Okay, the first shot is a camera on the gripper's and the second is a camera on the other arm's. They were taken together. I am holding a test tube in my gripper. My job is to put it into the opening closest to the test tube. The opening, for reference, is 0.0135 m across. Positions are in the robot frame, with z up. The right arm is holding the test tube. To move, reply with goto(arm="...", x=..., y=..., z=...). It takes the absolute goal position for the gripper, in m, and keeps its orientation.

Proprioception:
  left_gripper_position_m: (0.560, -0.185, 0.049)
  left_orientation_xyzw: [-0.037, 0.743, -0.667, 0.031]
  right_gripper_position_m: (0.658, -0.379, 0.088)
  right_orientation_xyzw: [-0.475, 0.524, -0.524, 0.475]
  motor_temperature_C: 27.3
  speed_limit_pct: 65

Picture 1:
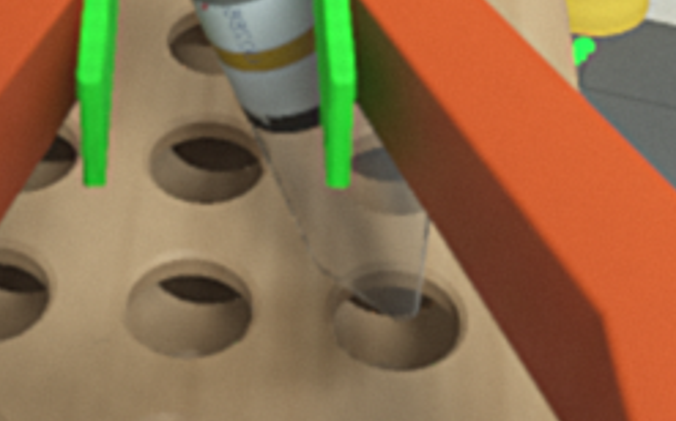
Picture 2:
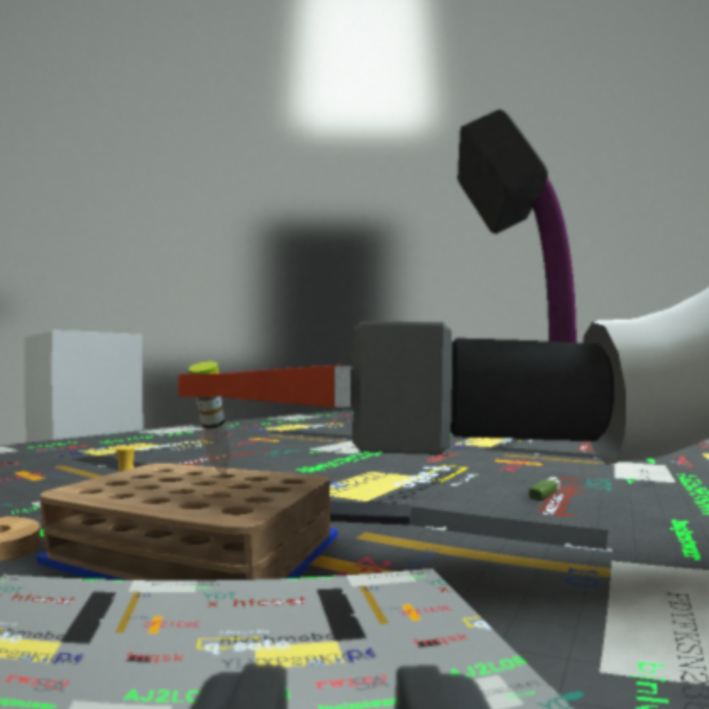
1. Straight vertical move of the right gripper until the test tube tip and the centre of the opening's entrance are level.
goto(arm="right", x=0.658, y=-0.379, z=0.087)
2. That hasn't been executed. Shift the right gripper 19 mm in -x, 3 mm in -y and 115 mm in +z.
goto(arm="right", x=0.639, y=-0.382, z=0.203)
